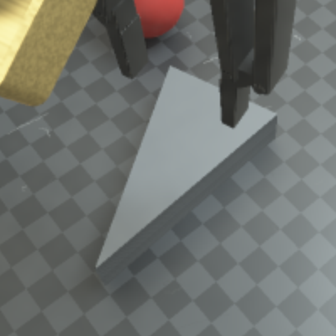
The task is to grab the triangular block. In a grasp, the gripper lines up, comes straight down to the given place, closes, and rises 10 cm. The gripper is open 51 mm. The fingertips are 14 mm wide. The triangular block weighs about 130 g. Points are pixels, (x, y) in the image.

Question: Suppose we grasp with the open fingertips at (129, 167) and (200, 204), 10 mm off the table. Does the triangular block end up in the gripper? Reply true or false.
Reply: true
